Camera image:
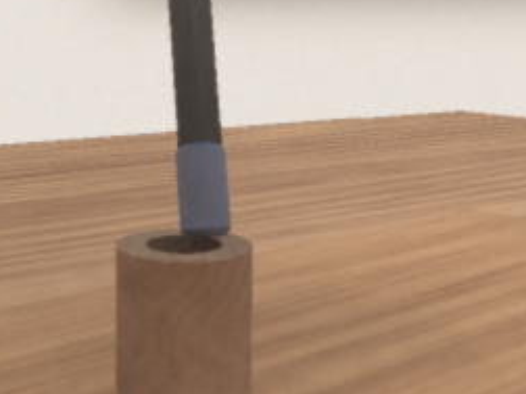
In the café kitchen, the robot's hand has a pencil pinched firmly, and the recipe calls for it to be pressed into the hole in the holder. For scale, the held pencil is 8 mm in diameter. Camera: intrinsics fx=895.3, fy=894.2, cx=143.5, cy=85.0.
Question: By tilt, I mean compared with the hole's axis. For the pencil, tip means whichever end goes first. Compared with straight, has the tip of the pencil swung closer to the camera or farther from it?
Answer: closer
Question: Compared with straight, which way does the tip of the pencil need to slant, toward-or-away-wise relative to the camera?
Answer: Away from the camera
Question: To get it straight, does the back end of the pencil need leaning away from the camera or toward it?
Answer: Toward the camera
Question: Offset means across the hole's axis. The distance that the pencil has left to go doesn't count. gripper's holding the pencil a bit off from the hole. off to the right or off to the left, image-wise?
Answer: to the right
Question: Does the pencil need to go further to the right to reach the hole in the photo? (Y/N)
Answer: N
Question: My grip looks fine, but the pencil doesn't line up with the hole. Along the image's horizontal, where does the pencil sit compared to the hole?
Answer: To the right of it.
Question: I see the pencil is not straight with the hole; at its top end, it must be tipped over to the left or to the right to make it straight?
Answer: It must be tipped to the right.
